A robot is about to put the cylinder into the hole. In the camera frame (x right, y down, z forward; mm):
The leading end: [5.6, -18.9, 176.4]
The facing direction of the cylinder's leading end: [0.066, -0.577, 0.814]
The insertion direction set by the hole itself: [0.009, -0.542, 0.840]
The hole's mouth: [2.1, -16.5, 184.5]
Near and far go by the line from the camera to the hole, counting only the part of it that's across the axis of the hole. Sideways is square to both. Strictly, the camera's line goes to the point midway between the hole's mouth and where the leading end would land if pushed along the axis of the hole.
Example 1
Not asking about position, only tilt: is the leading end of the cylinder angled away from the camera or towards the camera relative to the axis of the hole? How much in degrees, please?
2° towards

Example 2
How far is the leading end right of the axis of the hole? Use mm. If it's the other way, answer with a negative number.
4

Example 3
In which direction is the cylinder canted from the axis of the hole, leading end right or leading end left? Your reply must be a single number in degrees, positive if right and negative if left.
3

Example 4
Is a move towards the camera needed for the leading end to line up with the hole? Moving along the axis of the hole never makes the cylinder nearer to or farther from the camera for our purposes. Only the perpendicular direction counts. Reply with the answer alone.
no
